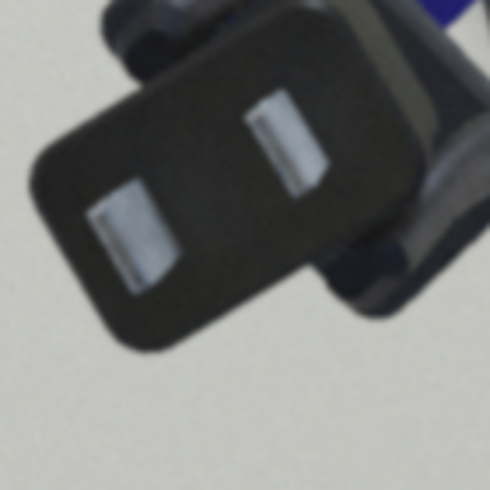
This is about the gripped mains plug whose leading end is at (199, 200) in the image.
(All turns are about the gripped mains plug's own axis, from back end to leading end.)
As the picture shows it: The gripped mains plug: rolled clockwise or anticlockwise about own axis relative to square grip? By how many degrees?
Clockwise, 12°
